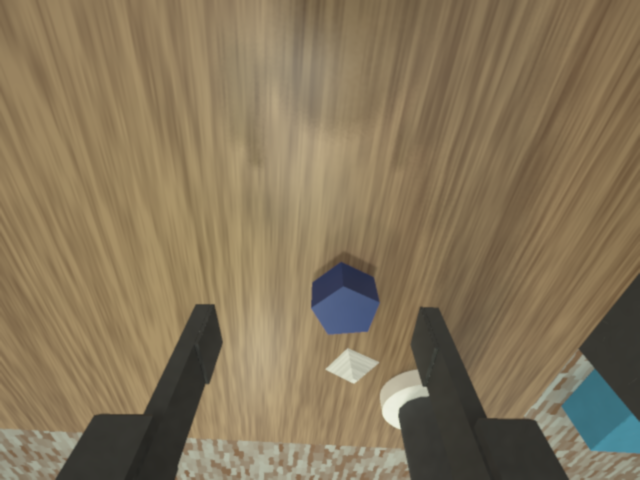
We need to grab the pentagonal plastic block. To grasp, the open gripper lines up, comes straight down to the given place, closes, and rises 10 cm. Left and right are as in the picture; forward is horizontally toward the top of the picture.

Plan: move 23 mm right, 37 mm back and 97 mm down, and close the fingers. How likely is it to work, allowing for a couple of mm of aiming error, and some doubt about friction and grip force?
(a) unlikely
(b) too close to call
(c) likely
a

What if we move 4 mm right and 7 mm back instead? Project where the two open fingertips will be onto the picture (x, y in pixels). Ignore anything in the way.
[230, 334] and [420, 337]

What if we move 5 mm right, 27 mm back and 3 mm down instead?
[240, 359] and [413, 361]

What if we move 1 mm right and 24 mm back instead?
[231, 359] and [409, 362]

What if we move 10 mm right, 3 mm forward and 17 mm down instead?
[248, 290] and [427, 293]

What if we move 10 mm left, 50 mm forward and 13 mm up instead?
[149, 241] and [419, 245]

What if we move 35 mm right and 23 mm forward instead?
[299, 281] and [514, 284]

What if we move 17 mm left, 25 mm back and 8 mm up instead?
[186, 375] and [372, 377]

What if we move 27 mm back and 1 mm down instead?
[229, 361] and [404, 363]
